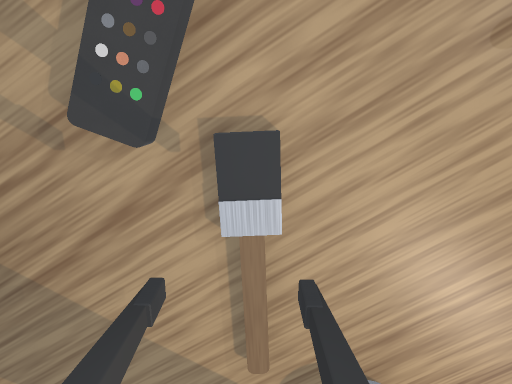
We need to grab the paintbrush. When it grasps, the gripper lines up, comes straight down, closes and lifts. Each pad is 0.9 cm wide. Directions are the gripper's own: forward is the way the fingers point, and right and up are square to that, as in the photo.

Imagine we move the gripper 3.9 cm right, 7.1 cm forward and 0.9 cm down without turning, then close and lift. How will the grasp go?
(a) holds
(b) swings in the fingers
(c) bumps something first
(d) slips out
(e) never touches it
c

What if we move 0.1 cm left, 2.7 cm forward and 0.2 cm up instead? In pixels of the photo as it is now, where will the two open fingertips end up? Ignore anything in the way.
(177, 256) and (289, 258)

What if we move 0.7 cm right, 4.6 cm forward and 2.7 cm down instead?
(199, 282) and (296, 283)

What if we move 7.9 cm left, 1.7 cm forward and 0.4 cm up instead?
(26, 261) and (147, 262)

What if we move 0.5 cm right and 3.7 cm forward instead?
(192, 251) and (297, 252)

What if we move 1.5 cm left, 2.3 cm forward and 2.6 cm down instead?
(155, 302) and (264, 304)

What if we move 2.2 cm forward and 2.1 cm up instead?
(174, 229) and (294, 231)

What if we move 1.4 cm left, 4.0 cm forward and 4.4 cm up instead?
(156, 179) and (268, 181)
